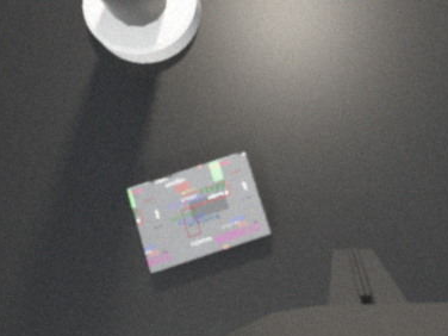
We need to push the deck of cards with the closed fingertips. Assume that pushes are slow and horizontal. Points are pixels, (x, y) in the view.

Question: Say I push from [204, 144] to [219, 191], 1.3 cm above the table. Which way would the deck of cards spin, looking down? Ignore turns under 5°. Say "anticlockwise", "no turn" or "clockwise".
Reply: clockwise
